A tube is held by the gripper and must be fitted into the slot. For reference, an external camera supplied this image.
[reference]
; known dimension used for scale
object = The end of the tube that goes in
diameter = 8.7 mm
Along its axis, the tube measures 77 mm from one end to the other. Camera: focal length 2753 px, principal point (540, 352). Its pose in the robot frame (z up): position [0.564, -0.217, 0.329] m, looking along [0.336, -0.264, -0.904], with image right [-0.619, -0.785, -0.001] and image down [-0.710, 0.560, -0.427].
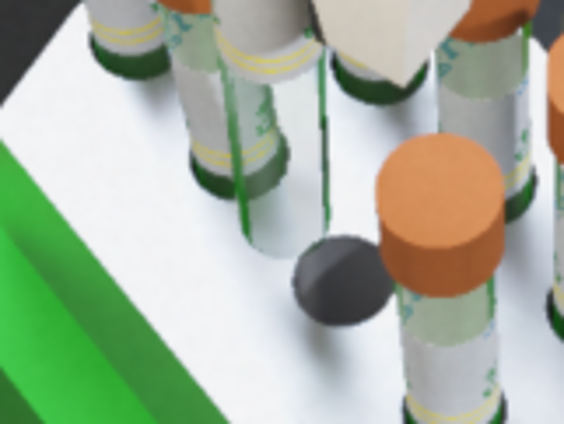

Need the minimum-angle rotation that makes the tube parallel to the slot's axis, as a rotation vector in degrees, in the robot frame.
[1, 6, 0]
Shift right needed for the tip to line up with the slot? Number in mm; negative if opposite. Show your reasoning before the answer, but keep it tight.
Tip at (285, 220), slot at (344, 280)
Gap along the axis ≈ 10.4 mm
Pushed straight in, it lands at (294, 270)
Its miss has a component of 47.2 px left
Scale that way ≈ 10.43 px/mm
Offset = 47.2 / 10.43 = 4.5 mm
Answer: 4.5
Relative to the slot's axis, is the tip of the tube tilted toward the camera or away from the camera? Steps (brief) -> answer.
If it were straight, the tube would be seen about 29° from end-on
It's seen about 23° from end-on
Its back end leans 29 - 23 = 6° toward the camera, so its tip points away from the camera
Answer: Away
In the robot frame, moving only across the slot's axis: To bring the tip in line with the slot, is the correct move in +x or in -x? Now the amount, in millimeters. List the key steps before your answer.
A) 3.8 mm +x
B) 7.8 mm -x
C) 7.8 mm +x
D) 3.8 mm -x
Move right ≈ 4.5 mm, along [-0.47, -0.88, 0.00]
Move away from the camera ≈ -1.9 mm, along [0.88, -0.47, 0.00]
x: 4.5 × -0.47 + -1.9 × 0.88 = -3.8 mm
Answer: D
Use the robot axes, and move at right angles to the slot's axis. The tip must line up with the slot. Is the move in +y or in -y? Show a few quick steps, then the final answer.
Move right ≈ 4.5 mm, along [-0.47, -0.88, 0.00]
Move away from the camera ≈ -1.9 mm, along [0.88, -0.47, 0.00]
y: 4.5 × -0.88 + -1.9 × -0.47 = -3.1 mm
Answer: -y
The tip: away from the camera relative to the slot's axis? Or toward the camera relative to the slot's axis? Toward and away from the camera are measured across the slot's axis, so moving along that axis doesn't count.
Away
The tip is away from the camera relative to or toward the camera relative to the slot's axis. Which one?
Away
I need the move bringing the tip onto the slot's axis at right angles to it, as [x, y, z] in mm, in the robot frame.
[-3.8, -3.1, 0.0]
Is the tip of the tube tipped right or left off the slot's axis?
Left
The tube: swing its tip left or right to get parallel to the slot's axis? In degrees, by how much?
Right, 2°
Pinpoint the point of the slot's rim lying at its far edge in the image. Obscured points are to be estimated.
(336, 234)
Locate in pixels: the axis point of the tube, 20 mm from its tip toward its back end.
(278, 129)
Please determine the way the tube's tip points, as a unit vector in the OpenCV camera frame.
[-0.06, 0.34, 0.94]
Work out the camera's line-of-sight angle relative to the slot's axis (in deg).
27°
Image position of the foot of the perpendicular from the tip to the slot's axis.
(336, 229)
